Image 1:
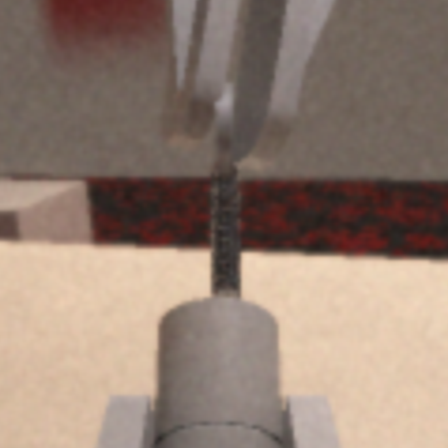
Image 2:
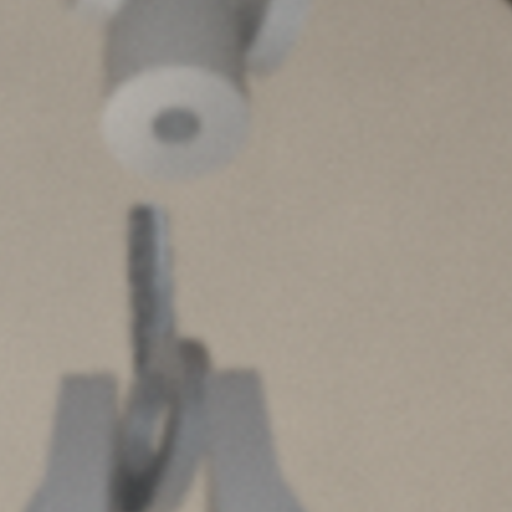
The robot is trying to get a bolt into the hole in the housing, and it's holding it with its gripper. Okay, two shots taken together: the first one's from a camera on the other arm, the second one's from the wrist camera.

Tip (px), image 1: [225, 298]
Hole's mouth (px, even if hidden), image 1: [218, 330]
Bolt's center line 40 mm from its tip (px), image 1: [223, 104]
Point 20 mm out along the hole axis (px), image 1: [218, 222]
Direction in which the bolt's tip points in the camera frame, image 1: [0.01, 0.88, -0.47]
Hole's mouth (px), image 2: [176, 126]
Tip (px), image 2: [147, 217]
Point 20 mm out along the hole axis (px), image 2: [180, 245]
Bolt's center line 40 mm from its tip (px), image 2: [163, 493]
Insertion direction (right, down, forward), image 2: [-0.01, -0.75, 0.66]
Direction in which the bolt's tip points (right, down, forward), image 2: [-0.04, -0.71, 0.71]
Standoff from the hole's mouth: 9.9 mm
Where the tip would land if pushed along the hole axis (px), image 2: [146, 160]
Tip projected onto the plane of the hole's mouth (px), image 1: [226, 352]

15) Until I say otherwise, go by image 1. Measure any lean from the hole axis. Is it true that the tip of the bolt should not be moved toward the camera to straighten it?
No

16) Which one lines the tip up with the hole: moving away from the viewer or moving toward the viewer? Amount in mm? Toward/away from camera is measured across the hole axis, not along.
Toward, 6.4 mm

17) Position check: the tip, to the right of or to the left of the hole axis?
Right

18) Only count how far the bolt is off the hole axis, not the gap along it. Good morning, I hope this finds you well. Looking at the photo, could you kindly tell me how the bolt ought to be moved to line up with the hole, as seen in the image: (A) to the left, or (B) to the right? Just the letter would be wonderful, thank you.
A
